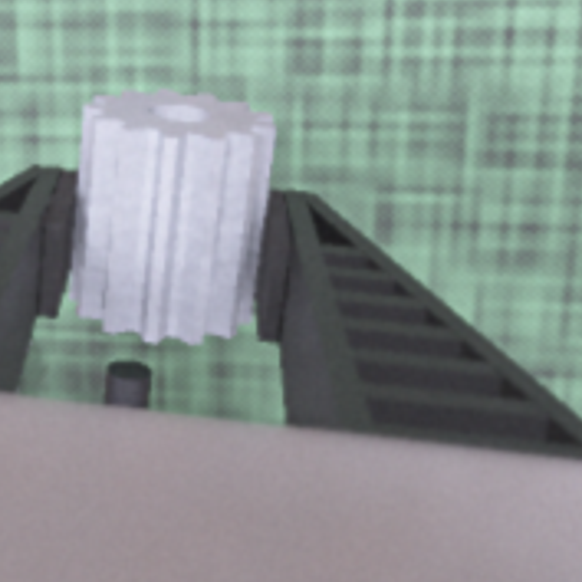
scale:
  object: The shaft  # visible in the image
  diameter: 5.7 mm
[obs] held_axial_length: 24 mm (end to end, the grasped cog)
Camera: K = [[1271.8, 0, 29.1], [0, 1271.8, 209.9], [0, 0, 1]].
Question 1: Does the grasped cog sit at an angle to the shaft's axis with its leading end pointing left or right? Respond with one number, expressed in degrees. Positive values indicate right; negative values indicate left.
-0.2
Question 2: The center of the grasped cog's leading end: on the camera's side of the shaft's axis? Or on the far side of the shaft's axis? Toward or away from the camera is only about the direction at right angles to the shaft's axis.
camera's side
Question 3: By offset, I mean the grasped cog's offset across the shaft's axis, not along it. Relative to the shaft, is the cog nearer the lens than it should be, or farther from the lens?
Nearer
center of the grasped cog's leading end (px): [160, 305]
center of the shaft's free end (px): [129, 369]
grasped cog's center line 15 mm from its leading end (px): [172, 185]
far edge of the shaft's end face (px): [130, 359]
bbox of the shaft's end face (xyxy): [106, 359, 152, 380]
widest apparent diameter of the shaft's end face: 46 px
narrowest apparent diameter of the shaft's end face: 20 px
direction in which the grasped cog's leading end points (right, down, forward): [-0.06, 0.94, 0.33]
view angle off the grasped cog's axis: 67.0°
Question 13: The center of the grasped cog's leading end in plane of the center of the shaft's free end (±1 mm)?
no
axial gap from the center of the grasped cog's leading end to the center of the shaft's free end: 9.9 mm
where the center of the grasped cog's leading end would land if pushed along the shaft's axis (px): [152, 379]
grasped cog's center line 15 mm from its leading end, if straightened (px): [172, 185]
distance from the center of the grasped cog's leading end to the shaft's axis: 3.6 mm
